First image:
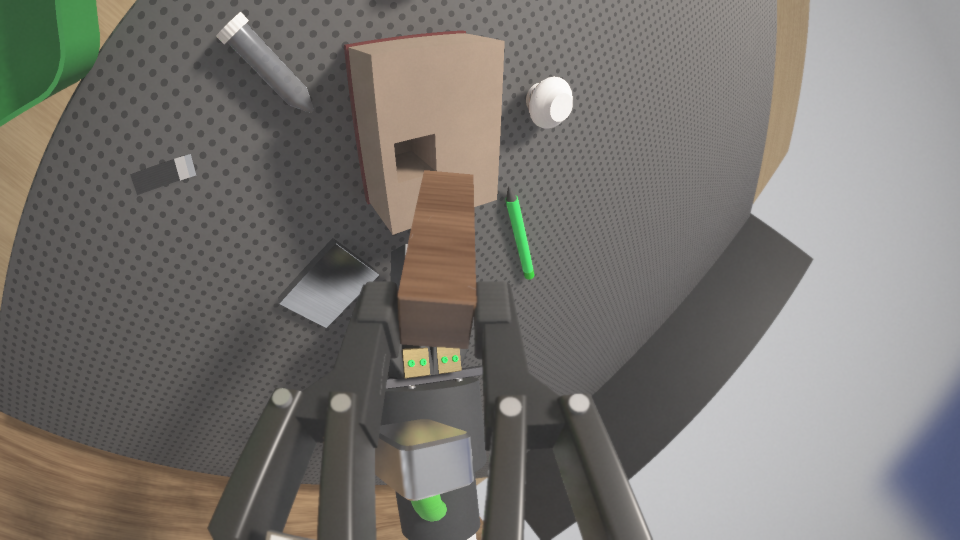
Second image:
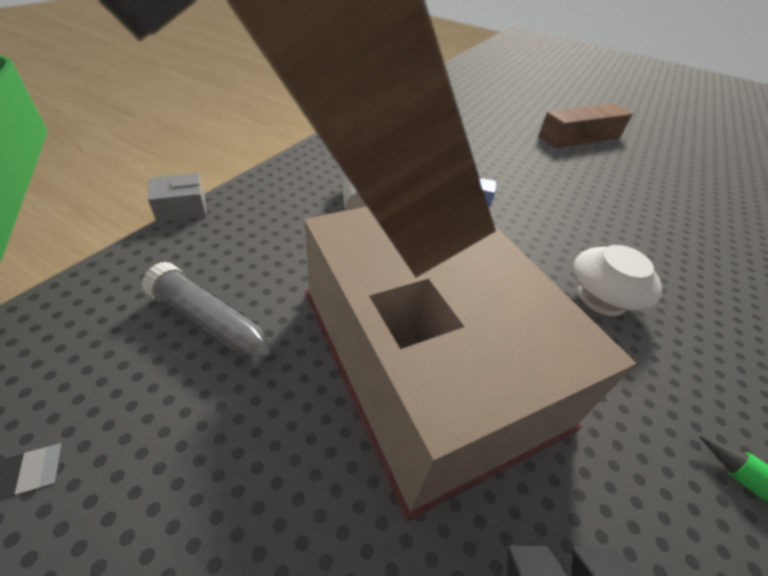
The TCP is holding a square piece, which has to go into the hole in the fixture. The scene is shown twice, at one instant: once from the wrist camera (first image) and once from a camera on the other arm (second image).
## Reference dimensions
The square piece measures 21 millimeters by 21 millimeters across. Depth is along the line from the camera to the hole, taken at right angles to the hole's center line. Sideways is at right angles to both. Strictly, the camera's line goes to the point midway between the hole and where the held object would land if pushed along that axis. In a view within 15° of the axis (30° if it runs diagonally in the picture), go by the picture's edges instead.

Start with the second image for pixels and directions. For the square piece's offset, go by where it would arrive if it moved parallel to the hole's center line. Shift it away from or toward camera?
Away
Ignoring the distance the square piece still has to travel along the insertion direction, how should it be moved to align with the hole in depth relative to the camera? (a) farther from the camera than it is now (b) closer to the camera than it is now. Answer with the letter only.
a
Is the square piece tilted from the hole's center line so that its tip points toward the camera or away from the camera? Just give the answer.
away
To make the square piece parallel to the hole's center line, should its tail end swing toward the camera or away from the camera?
away
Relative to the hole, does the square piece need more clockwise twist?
No.
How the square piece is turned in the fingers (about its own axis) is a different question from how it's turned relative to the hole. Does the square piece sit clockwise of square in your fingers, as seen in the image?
Yes
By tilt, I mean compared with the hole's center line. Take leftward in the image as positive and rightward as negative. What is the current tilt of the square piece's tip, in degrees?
-25°
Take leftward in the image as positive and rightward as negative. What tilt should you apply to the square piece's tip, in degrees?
25°
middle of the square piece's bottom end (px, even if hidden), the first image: [446, 192]
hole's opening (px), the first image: [416, 158]
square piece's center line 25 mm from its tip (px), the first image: [443, 225]
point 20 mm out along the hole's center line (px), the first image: [433, 173]
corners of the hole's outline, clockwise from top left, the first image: [393, 143], [435, 133], [436, 172], [398, 183]
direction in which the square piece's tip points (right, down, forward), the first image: [-0.02, -0.65, 0.76]
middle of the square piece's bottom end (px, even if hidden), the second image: [437, 227]
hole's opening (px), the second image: [415, 310]
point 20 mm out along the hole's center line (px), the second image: [426, 263]
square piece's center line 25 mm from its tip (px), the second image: [400, 153]
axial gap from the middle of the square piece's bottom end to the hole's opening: 34.8 mm
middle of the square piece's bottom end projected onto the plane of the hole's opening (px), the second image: [416, 318]
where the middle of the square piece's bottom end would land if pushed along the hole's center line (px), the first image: [414, 163]
